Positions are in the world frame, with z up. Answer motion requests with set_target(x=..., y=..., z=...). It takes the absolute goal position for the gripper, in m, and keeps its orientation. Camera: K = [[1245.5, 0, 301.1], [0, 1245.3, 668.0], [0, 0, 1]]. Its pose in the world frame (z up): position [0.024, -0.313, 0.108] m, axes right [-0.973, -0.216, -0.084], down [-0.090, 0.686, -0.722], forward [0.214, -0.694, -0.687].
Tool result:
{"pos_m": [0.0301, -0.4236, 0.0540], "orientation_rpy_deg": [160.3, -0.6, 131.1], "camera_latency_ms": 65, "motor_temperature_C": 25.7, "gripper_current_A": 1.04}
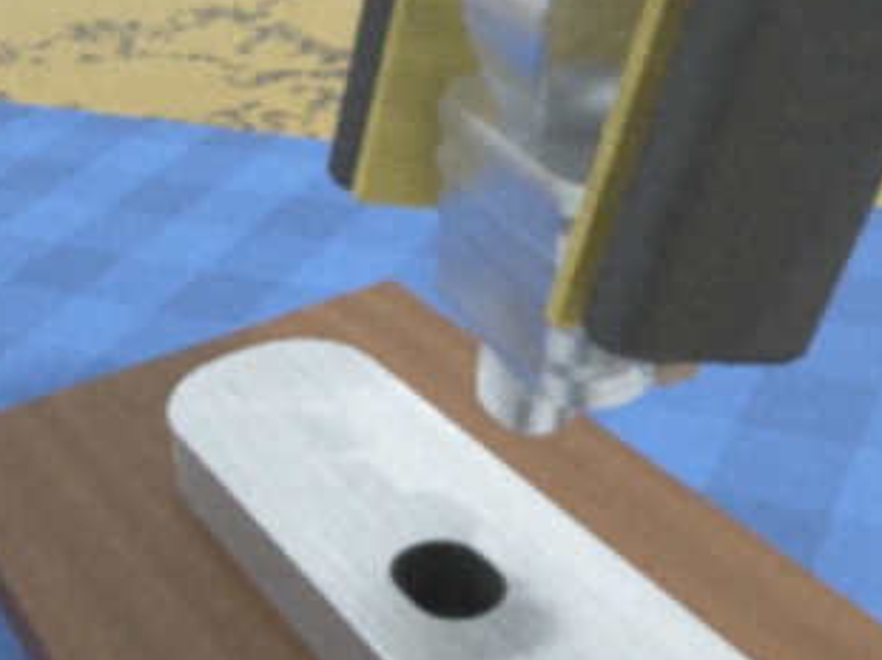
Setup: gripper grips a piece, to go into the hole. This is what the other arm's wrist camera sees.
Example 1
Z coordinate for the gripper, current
0.0540
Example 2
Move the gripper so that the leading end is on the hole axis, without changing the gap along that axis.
set_target(x=0.0362, y=-0.4101, z=0.0540)
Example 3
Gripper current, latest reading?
1.04 A
